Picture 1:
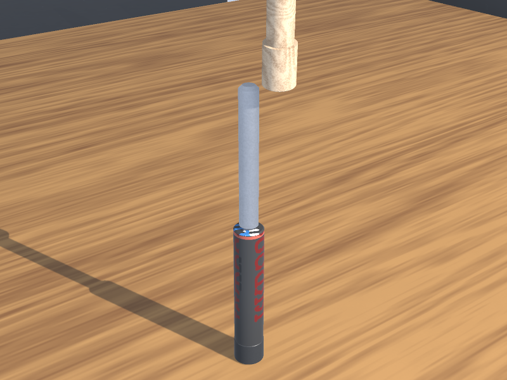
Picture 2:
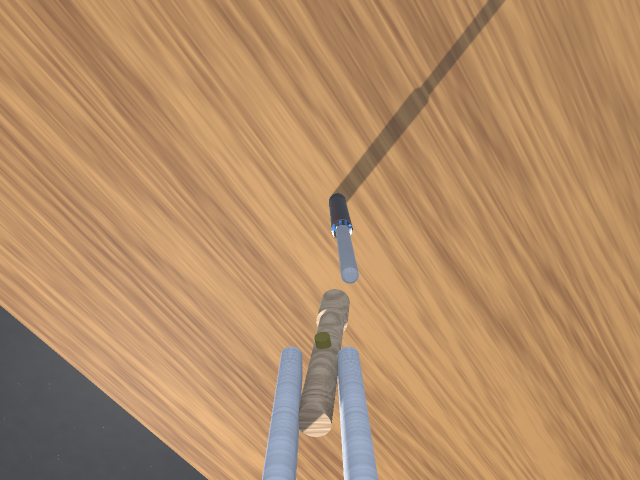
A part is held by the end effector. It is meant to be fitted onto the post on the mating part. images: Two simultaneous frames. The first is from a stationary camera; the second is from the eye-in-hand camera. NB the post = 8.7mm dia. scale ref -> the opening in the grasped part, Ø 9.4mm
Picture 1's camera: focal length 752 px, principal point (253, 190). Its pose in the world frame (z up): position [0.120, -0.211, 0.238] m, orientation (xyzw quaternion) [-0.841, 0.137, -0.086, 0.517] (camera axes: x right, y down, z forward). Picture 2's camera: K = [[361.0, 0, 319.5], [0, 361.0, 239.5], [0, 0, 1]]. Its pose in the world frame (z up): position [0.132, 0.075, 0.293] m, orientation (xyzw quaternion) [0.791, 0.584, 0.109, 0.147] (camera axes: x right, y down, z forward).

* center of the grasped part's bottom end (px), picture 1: (278, 84)
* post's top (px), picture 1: (248, 84)
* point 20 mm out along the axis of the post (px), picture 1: (248, 36)
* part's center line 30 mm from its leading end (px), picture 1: (281, 11)
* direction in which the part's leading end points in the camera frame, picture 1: [-0.01, 0.82, 0.57]
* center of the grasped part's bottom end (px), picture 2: (335, 301)
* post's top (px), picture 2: (350, 277)
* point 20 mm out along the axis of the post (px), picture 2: (354, 298)
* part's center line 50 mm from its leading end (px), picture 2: (322, 374)
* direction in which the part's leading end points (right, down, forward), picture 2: [0.13, -0.36, 0.92]
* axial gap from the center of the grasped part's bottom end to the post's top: 2.4 mm
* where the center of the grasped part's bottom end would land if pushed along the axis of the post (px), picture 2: (335, 298)
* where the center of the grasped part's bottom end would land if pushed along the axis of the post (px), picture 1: (278, 90)
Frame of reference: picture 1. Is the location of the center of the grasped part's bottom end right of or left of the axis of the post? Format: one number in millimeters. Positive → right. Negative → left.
12.1
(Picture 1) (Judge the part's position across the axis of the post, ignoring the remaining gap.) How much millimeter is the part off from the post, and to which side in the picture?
12.1 mm to the right
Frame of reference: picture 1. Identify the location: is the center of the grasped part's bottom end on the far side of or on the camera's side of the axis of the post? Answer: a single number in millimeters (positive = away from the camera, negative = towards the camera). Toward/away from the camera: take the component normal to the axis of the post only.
-6.4
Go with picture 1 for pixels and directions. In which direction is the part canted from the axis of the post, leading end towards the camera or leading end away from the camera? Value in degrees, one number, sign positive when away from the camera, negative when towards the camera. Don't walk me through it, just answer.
8
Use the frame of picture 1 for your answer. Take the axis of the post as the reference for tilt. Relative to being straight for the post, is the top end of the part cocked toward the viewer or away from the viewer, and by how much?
Toward the viewer, 8°
